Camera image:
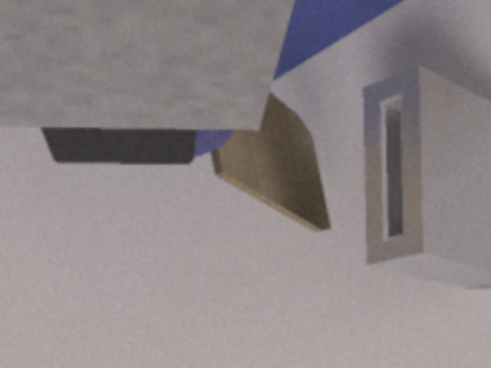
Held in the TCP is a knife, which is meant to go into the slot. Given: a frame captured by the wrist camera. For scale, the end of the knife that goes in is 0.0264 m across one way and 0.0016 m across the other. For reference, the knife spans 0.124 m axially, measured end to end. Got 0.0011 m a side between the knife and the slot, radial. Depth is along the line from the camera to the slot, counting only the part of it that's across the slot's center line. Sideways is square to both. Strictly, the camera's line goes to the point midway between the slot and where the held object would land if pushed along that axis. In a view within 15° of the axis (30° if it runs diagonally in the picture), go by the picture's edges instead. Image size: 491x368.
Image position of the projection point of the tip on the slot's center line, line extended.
(387, 166)

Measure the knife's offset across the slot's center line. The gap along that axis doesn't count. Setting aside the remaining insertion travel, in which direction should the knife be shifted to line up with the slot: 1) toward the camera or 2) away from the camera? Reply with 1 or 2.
1

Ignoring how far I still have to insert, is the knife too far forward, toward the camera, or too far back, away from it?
It's too far back.

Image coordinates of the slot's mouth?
(392, 167)

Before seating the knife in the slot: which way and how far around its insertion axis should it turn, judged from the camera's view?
clockwise 10°

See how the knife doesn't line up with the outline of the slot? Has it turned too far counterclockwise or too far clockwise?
counterclockwise

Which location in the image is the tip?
(320, 183)

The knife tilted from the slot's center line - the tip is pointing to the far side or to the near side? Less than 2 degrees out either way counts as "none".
far side

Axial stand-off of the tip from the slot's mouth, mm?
1.7 mm

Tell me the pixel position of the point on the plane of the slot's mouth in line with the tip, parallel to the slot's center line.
(325, 184)

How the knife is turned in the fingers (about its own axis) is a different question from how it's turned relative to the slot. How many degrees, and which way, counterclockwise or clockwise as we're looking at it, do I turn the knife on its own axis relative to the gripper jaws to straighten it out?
13 degrees clockwise

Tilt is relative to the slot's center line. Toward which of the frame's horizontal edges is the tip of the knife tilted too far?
Toward the bottom edge

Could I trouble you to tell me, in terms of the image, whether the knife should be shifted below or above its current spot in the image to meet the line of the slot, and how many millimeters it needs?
Above, 7.6 mm

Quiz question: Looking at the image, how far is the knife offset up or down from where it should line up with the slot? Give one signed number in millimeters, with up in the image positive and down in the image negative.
-7.6 mm
